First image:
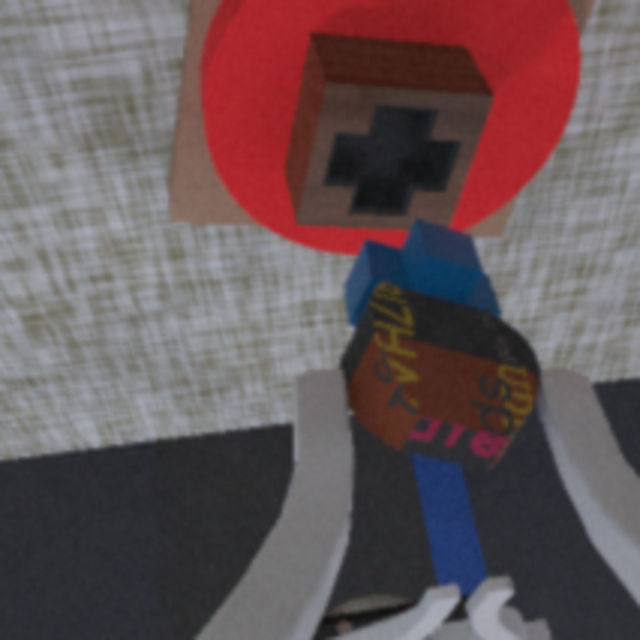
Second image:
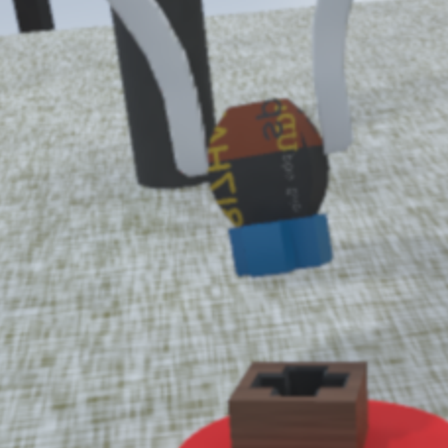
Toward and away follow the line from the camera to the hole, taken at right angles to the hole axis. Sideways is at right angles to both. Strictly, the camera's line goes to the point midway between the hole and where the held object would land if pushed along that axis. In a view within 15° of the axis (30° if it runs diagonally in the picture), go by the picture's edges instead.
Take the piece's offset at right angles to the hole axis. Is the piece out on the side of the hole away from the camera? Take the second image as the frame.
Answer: No
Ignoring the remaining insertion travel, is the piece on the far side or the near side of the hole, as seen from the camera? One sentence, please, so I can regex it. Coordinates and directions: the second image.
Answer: It is on the near side.
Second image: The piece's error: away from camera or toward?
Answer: Toward the camera.
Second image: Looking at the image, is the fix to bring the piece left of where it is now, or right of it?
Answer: The fix is to bring it right.
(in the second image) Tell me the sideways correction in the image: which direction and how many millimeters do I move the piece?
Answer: Right, 2 mm
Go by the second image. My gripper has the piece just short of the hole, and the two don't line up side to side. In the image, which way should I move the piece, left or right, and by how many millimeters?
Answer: Right, 2 mm
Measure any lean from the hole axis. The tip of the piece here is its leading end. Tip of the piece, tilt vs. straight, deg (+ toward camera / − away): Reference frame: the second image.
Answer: 7°
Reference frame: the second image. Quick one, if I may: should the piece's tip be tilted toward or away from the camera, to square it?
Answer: Away
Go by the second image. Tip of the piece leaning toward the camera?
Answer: Yes
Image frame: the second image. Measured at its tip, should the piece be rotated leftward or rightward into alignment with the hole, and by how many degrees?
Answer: Leftward, 6°
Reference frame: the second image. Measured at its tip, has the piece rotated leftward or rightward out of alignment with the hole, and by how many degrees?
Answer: Rightward, 6°
